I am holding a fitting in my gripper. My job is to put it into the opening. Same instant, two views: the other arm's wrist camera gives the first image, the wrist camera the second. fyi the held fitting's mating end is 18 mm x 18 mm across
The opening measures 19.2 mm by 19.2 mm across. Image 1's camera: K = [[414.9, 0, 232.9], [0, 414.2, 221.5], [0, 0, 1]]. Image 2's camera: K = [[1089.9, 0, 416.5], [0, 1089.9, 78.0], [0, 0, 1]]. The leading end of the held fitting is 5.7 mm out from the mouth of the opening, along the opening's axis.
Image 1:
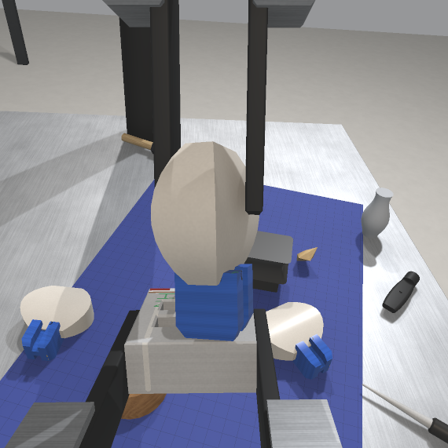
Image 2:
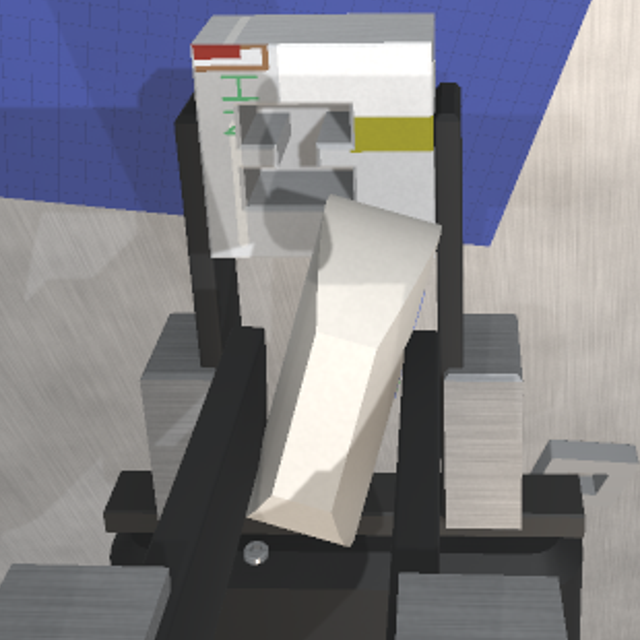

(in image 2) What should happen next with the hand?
Swing the fitting's tail end 4° right and 13° away from the camera, pivoting on its leading end. Turn it 16° counterclockwise, as seen from its tail end. Shift the fitting 18 mm left and 20 mm toward the camera. Then slide it straight in.
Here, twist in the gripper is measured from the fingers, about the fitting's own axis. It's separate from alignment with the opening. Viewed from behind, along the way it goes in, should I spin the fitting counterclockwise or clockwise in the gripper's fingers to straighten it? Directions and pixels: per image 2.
counterclockwise
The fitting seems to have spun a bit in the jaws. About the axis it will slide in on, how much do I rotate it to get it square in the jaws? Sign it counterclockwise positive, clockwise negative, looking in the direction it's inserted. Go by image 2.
14°
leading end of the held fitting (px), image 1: (216, 332)
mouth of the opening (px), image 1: (185, 311)
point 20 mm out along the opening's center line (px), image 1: (183, 258)
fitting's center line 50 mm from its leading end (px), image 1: (212, 162)
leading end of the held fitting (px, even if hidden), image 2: (367, 294)
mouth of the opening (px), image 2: (296, 157)
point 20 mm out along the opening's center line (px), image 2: (278, 209)
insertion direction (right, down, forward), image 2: [0.04, -0.34, 0.94]
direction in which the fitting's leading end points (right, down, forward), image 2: [0.06, -0.10, 0.99]
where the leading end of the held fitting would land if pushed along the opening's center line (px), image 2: (369, 277)
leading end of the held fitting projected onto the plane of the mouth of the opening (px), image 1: (217, 349)
